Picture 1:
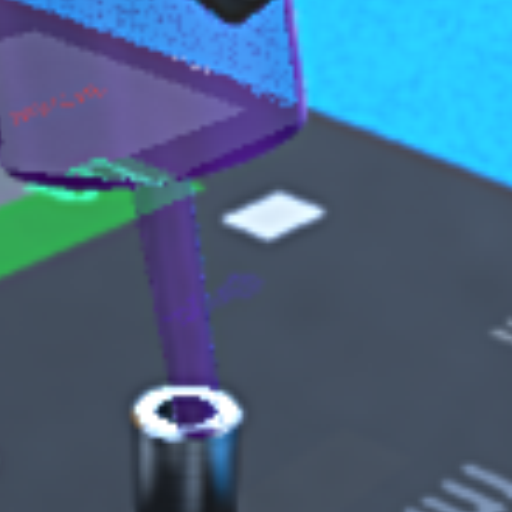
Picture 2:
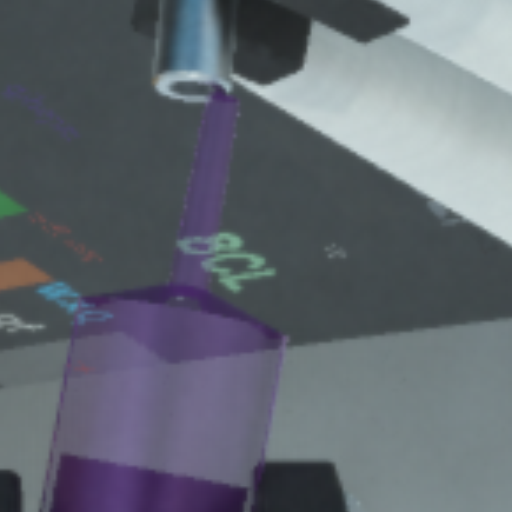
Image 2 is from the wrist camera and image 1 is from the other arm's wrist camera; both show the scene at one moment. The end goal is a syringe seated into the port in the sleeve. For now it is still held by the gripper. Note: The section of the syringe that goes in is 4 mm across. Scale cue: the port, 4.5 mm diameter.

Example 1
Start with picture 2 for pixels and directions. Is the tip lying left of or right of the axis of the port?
Right
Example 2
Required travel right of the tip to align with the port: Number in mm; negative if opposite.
-3.2
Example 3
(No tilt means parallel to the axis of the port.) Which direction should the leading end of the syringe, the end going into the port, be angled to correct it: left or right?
left
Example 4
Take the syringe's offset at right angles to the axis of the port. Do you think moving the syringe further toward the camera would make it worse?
No
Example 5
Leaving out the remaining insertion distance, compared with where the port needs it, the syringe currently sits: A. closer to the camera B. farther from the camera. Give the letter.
B
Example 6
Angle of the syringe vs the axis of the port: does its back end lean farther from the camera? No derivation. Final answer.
Yes
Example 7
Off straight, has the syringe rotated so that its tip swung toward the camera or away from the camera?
Toward the camera
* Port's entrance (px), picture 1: x=186, y=409
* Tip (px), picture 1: x=200, y=426
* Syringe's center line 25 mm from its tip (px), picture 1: x=144, y=84
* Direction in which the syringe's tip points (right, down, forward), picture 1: [0.15, 0.83, 0.55]
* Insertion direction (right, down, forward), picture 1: [0.00, 0.82, 0.57]
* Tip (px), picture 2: x=223, y=98
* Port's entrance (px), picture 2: x=191, y=89
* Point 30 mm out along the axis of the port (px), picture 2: x=163, y=394
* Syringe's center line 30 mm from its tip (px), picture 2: x=167, y=402
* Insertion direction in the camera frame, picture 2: [0.09, -1.00, 0.03]
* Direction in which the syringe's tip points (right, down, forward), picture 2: [0.18, -0.98, -0.09]
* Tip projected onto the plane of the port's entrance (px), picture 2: x=223, y=94
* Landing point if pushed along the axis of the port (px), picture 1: x=200, y=431
